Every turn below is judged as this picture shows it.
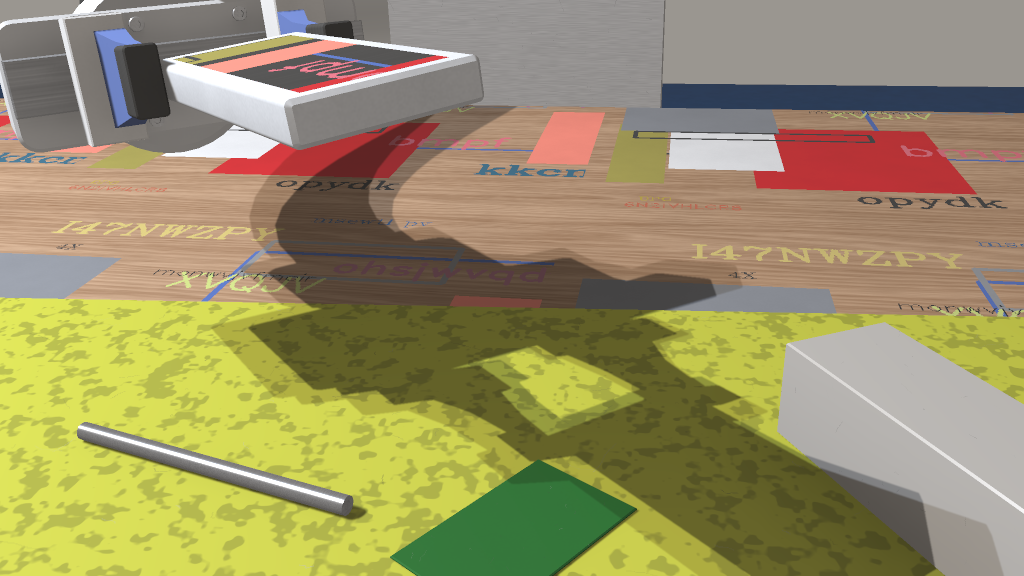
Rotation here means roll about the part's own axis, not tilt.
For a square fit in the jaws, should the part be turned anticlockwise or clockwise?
Clockwise

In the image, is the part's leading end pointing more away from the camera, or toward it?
Toward

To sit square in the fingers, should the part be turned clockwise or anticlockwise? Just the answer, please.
Clockwise
